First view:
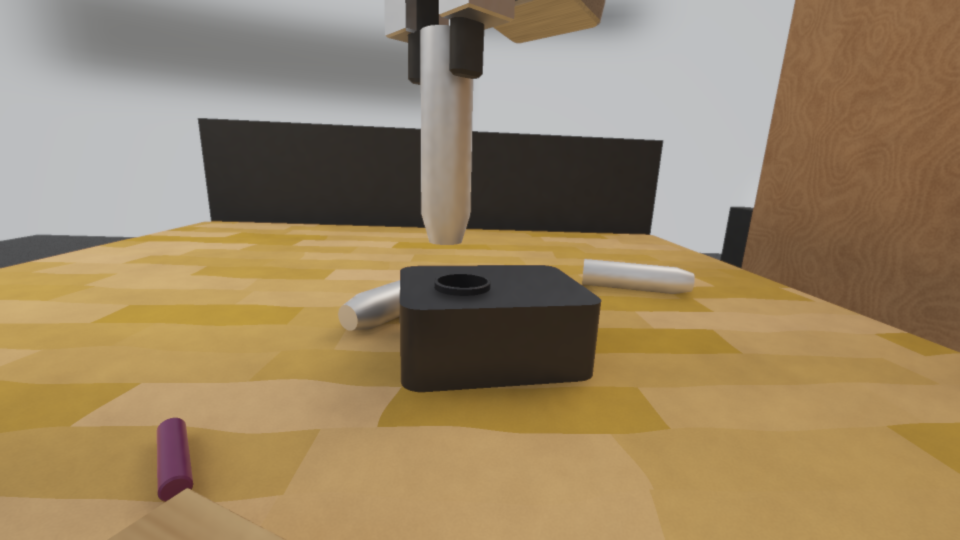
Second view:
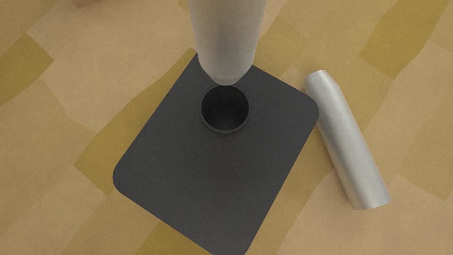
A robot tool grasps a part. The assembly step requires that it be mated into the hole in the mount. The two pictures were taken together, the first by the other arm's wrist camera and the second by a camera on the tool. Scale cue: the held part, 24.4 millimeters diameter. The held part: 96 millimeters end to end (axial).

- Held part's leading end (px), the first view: [445, 241]
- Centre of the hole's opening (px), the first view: [462, 280]
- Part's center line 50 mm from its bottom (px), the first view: [446, 139]
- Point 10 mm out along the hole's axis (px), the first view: [463, 262]
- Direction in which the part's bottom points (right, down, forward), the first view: [-0.04, 0.97, 0.26]
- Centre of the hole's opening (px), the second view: [225, 107]
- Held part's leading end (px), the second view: [225, 69]
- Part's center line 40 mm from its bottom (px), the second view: [227, 13]
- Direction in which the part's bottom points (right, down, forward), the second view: [-0.01, 0.24, 0.97]
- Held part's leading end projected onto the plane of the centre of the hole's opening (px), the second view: [225, 88]
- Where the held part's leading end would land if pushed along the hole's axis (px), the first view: [445, 284]
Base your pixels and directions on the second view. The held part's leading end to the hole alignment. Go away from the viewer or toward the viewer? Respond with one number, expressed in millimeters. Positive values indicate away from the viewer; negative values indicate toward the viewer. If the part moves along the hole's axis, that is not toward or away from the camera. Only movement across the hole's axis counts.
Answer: -12
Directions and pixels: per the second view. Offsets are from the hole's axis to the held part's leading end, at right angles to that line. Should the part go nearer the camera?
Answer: Yes
